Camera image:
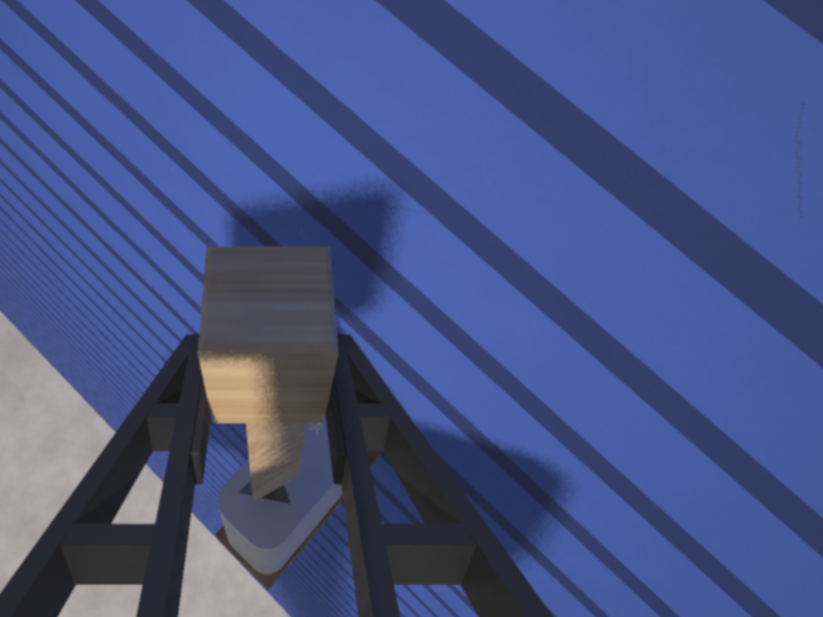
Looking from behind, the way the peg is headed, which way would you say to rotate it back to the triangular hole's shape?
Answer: Clockwise.
